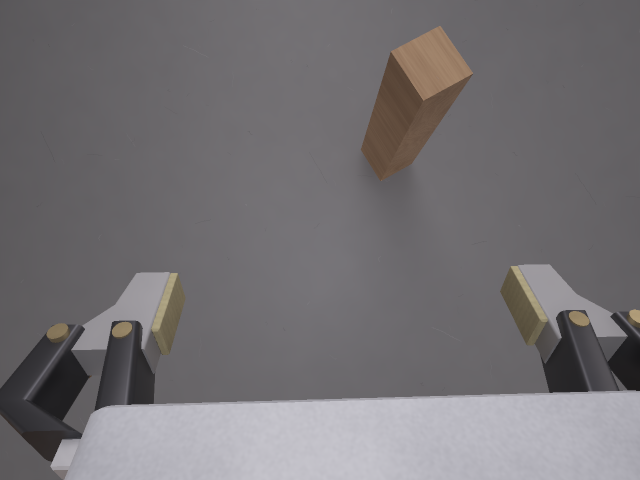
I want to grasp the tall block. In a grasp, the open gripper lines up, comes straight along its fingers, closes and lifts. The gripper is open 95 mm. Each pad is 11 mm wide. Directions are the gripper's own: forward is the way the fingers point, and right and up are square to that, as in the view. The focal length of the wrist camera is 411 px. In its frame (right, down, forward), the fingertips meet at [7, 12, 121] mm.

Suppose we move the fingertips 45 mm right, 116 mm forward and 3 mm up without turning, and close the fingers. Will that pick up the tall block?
Yes

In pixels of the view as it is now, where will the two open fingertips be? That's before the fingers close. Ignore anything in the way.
[322, 111] and [508, 109]

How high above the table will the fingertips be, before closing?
76 mm

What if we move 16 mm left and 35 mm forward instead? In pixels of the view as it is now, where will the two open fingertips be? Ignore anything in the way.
[159, 215] and [424, 210]

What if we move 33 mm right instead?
[296, 282] and [614, 275]

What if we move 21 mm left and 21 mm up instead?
[84, 231] and [450, 224]

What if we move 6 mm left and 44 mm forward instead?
[193, 199] and [446, 195]

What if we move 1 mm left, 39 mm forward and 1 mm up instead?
[203, 204] and [463, 199]

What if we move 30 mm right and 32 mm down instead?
[289, 348] and [561, 341]

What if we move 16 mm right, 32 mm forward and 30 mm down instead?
[256, 276] and [491, 271]

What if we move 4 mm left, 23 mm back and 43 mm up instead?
[81, 212] and [597, 203]
